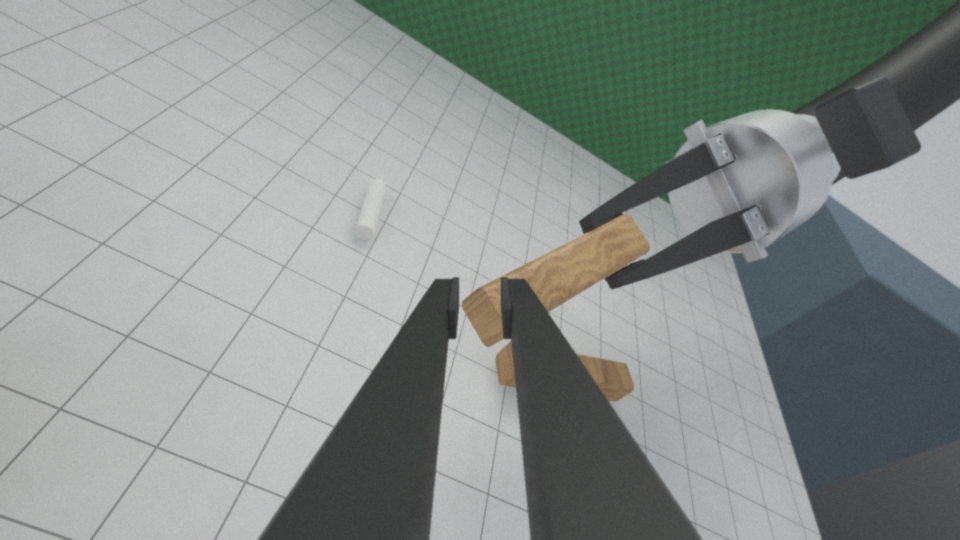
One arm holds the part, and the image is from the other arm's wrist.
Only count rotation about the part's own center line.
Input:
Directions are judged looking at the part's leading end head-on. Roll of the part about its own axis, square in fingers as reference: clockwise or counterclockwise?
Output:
counterclockwise

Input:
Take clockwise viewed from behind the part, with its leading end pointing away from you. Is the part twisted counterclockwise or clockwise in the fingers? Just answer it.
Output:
clockwise

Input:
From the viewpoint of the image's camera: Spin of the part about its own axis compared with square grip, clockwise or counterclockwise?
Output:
counterclockwise

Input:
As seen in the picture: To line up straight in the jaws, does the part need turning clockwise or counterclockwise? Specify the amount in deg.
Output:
8 degrees clockwise
